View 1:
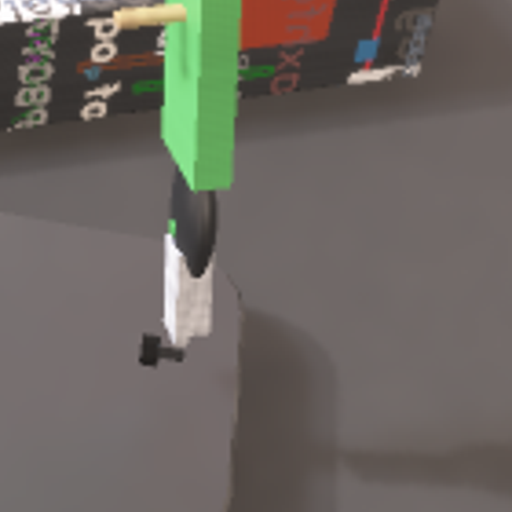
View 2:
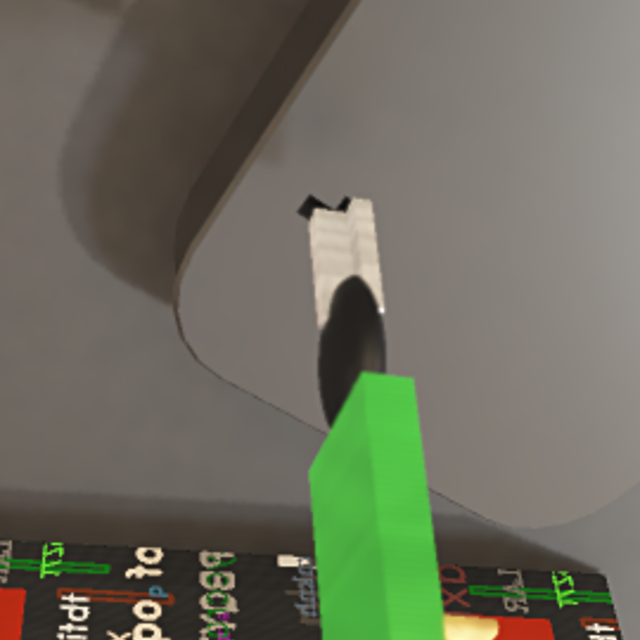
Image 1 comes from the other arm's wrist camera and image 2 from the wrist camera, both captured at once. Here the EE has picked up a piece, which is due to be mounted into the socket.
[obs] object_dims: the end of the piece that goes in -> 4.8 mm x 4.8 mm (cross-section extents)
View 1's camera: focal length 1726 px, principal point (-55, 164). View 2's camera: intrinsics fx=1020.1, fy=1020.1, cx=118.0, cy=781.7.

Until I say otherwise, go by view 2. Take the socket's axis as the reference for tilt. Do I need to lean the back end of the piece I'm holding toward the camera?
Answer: Yes.
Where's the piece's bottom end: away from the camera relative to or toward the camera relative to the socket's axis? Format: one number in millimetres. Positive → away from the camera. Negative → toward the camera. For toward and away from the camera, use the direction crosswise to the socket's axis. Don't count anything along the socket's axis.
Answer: -4.2
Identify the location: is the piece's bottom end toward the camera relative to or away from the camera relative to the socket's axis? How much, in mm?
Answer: 4.2 mm toward
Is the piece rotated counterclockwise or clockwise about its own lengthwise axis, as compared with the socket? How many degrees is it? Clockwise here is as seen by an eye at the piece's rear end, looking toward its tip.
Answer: 20 degrees counterclockwise
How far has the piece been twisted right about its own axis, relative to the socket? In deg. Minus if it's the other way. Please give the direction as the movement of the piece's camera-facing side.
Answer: -20
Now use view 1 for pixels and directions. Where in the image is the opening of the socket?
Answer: (162, 352)
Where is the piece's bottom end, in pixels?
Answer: (188, 332)
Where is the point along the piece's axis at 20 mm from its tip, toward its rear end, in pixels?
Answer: (194, 187)
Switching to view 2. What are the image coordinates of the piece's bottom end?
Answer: (336, 218)
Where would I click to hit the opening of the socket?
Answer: (324, 217)
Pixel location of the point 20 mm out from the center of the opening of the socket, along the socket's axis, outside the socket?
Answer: (339, 346)
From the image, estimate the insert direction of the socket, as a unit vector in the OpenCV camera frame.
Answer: [0.04, -0.86, 0.51]
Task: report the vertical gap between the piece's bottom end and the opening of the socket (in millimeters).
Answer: 7.6
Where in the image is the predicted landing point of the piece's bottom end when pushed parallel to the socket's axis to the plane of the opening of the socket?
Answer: (330, 172)
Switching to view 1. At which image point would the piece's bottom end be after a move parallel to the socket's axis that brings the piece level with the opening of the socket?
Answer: (178, 377)
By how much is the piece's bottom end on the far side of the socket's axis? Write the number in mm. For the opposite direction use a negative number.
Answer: -3.5
